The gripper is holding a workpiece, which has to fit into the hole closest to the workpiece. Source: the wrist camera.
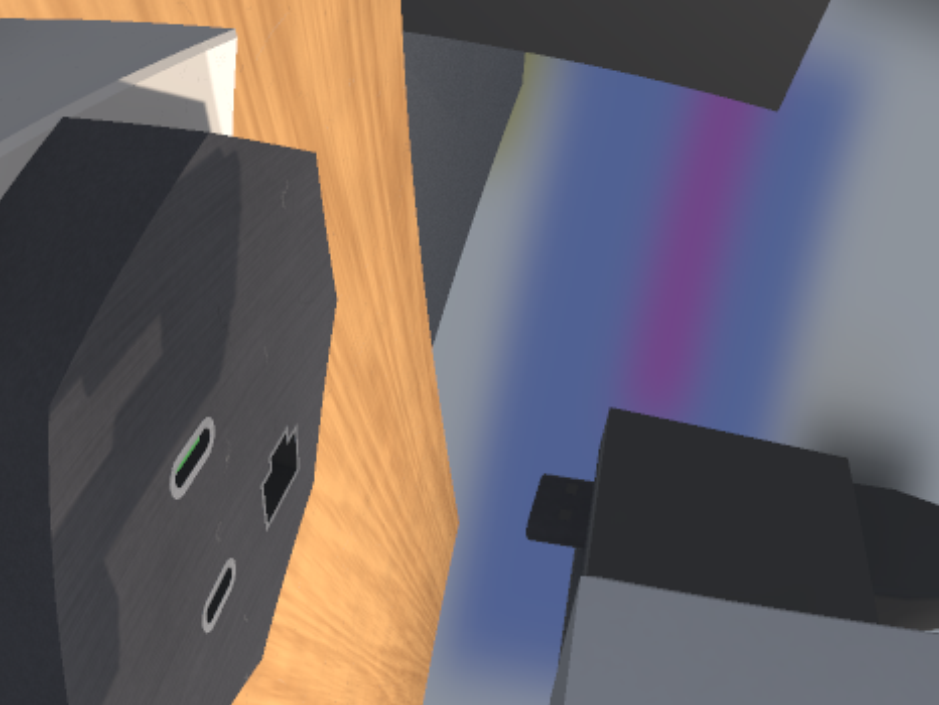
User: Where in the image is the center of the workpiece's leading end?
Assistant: [534, 505]
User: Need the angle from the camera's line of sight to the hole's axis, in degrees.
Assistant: 65°
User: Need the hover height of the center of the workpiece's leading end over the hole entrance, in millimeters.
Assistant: 37 mm
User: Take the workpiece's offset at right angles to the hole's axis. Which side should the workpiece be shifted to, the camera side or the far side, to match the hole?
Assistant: The far side, 3 mm.
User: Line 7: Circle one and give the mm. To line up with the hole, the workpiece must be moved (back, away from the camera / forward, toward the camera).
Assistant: Back, away from the camera, 3 mm
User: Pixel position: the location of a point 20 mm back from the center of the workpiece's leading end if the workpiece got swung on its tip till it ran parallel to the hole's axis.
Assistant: [732, 544]
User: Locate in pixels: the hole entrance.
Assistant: [192, 457]
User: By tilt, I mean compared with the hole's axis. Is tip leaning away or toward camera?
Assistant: away
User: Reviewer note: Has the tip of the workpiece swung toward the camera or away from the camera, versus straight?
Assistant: The tip has swung 7° away from the camera.
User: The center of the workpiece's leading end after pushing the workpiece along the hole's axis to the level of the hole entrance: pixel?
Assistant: [188, 430]
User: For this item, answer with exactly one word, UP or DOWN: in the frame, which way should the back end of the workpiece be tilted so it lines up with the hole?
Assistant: DOWN
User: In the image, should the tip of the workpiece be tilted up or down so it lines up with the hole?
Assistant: up
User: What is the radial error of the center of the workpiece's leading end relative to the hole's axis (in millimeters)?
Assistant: 4 mm
